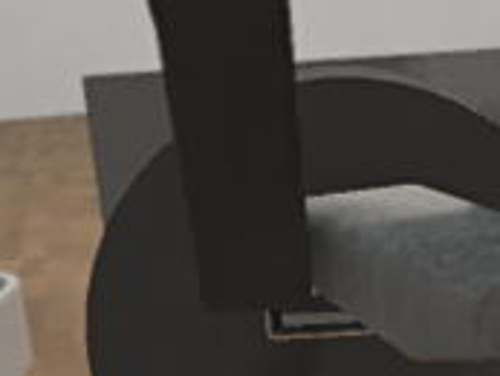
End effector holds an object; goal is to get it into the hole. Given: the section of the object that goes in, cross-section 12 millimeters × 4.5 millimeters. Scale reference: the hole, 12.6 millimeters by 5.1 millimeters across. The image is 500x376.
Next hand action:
Tilt the object's rear end 20° left, pivoting on its tip. Shift the object 13.1 mm down in the image. Then slide it straight in.
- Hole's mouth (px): (320, 313)
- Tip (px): (318, 212)
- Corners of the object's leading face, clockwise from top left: (266, 198), (365, 186), (367, 224), (269, 238)
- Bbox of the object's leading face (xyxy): [266, 186, 367, 238]
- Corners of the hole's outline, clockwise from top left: (267, 296), (371, 289), (373, 330), (271, 336)
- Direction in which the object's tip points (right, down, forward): [-0.34, -0.33, 0.88]
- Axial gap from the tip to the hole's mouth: 3.6 mm
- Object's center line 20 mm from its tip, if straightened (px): (317, 253)
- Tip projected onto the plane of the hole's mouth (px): (318, 206)
